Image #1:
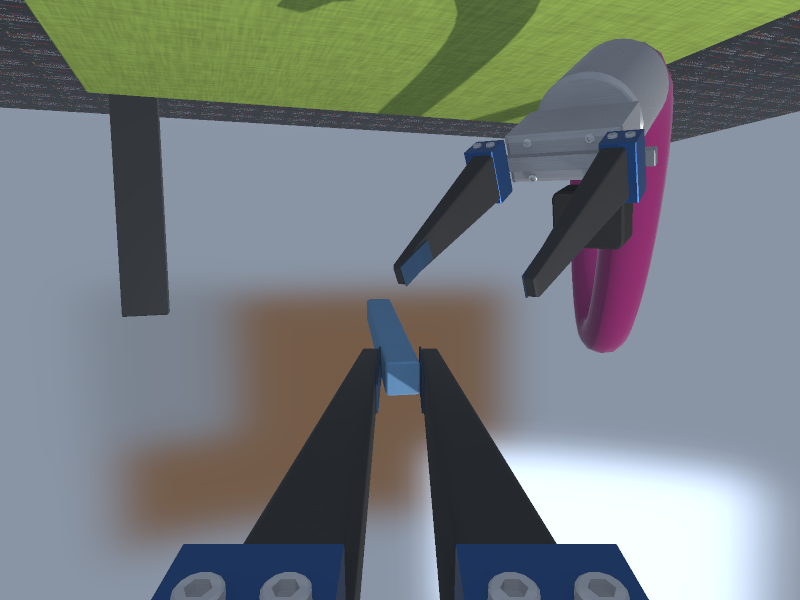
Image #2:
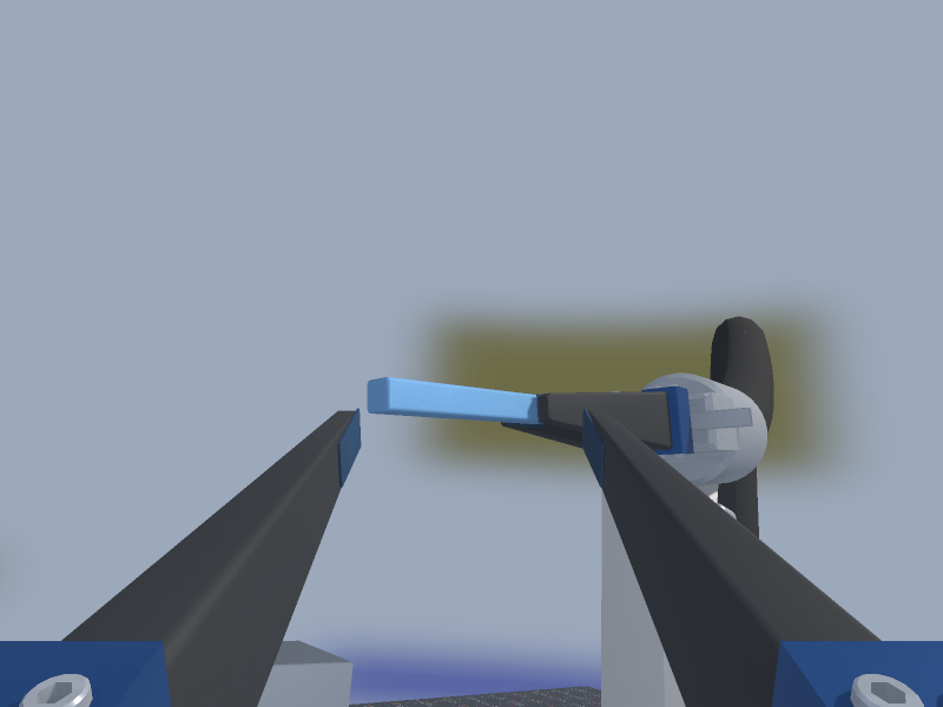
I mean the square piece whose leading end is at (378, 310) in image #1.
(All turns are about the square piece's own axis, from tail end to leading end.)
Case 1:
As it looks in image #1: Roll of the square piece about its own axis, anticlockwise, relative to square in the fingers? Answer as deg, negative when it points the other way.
0.0
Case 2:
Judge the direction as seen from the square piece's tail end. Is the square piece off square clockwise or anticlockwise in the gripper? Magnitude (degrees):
0.0°
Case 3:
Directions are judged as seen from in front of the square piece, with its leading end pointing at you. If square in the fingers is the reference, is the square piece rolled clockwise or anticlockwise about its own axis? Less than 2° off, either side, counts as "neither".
neither
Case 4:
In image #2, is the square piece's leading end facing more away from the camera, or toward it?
toward
